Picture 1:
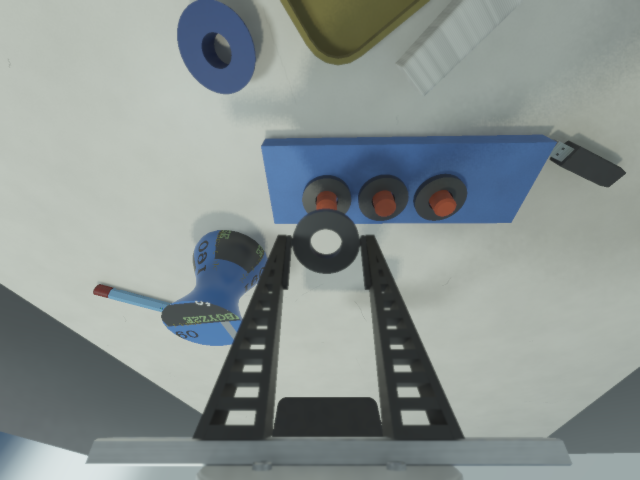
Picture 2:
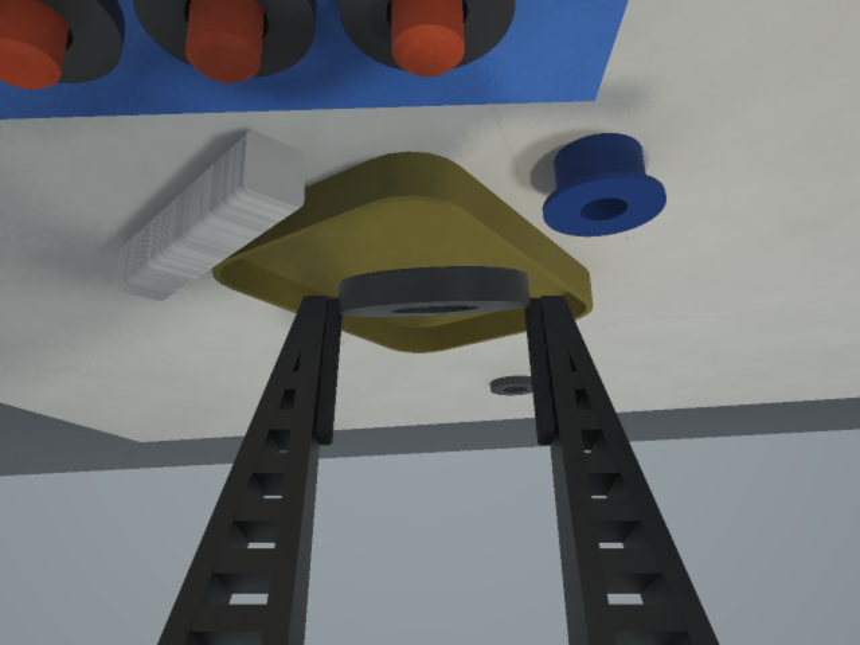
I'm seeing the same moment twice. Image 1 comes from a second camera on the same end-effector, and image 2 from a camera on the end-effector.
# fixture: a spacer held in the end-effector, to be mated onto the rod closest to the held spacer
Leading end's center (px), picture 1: [326, 240]
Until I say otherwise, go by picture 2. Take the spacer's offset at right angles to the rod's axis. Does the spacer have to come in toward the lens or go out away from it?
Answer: in
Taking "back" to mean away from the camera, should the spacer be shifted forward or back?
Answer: forward
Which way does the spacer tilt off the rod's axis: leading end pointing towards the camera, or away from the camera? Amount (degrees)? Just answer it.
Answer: Towards, 16.4°
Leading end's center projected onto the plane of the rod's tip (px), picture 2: [427, 87]
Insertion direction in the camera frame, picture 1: [0.02, -0.66, 0.75]
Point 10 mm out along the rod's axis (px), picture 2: [429, 106]
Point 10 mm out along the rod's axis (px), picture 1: [326, 219]
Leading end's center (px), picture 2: [433, 279]
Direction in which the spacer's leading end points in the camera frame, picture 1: [0.04, -0.42, 0.91]
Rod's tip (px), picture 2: [428, 58]
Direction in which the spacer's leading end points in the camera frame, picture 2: [-0.04, -1.00, 0.05]
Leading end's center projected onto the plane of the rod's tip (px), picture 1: [326, 198]
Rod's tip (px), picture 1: [326, 209]
